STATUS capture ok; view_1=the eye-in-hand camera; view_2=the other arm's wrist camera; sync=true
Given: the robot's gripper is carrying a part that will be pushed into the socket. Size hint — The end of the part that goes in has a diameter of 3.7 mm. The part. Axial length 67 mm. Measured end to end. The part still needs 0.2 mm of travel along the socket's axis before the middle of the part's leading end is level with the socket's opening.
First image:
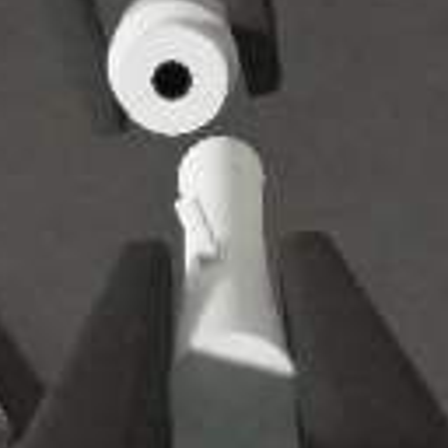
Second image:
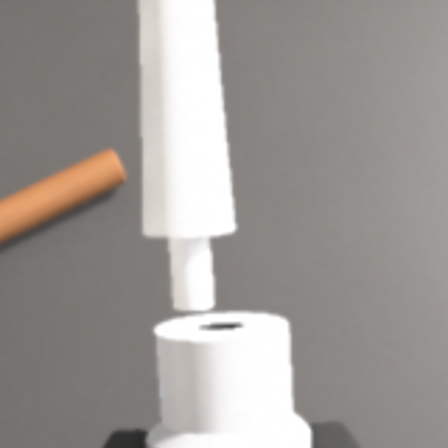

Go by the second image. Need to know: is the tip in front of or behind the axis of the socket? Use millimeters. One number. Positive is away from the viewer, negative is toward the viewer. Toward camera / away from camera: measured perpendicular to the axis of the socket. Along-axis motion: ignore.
10
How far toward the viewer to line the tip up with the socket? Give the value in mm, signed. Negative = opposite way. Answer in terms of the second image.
10
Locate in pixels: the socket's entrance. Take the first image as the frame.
x=172, y=80
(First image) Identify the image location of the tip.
x=220, y=162
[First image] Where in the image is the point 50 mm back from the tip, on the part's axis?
x=228, y=312
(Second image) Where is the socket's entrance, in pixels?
x=221, y=326
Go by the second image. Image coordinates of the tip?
x=192, y=307
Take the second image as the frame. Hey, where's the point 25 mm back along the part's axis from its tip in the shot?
x=177, y=43
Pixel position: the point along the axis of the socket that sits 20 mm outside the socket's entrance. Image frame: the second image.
x=208, y=96
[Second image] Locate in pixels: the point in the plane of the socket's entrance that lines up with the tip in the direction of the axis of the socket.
x=193, y=308
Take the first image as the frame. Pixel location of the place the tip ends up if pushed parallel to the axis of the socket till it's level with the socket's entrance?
x=220, y=161
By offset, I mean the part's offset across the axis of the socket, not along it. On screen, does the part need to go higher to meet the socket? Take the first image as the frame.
Yes
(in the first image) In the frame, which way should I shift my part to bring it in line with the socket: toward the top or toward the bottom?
top
